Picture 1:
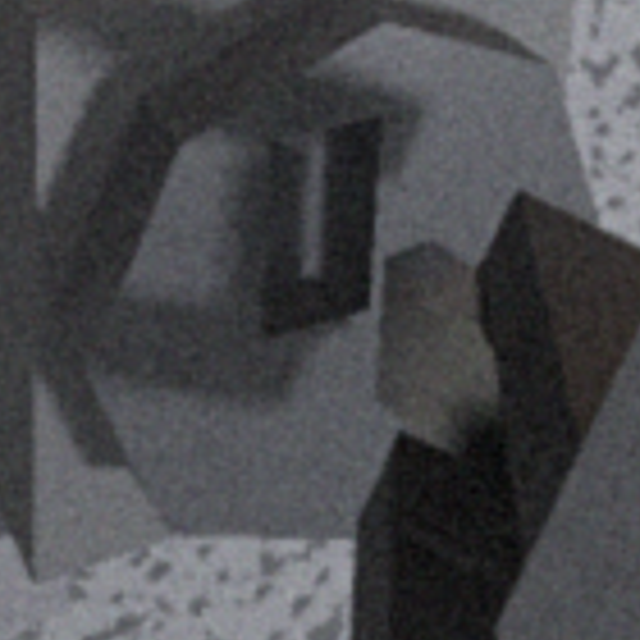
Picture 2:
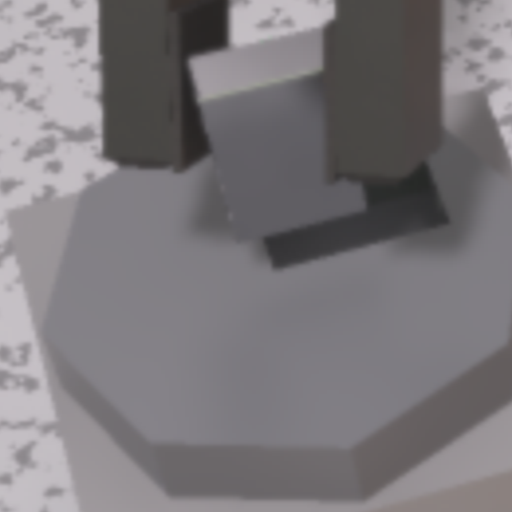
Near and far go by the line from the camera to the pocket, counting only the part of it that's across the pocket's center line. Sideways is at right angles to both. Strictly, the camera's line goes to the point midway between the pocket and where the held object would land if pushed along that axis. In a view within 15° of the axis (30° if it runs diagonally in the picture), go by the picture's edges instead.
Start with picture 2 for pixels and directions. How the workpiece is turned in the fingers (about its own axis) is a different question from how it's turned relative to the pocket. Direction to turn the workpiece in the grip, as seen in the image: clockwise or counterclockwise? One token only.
clockwise
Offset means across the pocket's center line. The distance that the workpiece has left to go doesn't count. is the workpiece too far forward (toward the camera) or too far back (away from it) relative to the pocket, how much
too far forward, 6 mm
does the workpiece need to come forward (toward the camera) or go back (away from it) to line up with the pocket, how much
back, 6 mm
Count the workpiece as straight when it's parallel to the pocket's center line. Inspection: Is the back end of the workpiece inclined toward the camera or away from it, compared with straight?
The back end is inclined 10° toward the camera.
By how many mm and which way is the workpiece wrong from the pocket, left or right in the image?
6 mm left
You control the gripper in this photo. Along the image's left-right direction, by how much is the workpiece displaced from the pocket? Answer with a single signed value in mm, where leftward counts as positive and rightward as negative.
+6 mm
